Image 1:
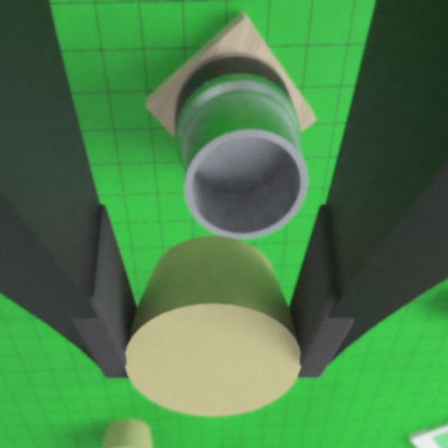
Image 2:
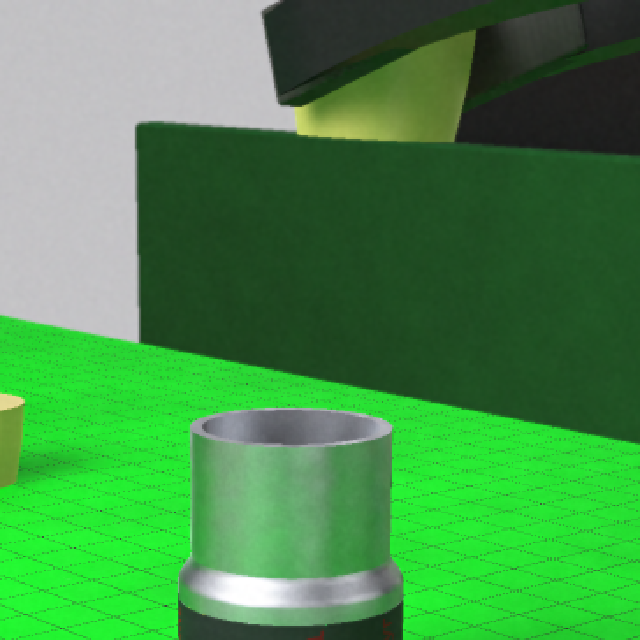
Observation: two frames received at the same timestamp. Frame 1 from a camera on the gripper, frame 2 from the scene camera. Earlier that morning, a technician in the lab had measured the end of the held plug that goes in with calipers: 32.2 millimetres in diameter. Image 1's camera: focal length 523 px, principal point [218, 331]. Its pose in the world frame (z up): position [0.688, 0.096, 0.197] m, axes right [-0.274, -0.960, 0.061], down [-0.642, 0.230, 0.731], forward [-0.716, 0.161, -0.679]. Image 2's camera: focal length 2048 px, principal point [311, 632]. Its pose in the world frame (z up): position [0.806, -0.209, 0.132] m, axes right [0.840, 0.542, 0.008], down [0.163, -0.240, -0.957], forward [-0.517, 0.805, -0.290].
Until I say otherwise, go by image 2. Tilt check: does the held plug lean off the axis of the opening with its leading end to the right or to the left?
left

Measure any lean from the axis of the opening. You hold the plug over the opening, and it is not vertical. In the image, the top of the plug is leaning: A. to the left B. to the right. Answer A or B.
B

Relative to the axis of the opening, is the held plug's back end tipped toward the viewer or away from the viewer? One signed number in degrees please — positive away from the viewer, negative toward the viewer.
2

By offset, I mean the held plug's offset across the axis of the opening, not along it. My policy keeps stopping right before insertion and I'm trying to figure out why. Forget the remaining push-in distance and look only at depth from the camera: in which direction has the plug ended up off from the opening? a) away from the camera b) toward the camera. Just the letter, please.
a

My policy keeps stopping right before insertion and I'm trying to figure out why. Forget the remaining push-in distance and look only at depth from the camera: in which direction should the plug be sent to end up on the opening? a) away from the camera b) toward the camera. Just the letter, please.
b

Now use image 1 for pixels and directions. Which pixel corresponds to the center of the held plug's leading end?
[213, 286]

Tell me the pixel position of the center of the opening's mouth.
[246, 188]

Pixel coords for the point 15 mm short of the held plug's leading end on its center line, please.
[213, 335]

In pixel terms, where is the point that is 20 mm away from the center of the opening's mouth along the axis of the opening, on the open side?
[253, 228]

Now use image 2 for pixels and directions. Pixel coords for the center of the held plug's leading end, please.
[375, 138]

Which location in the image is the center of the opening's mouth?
[291, 426]

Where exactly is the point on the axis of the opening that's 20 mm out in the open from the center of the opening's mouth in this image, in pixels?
[291, 318]

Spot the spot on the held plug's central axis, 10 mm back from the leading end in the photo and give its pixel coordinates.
[378, 80]

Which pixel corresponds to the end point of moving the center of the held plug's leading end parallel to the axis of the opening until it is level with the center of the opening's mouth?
[371, 424]

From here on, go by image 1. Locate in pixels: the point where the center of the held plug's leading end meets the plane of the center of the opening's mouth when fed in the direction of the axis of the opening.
[203, 166]

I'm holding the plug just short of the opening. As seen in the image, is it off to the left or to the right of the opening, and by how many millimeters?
To the left, 11.8 mm

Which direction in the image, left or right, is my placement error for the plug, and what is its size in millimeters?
Left, 11.8 mm
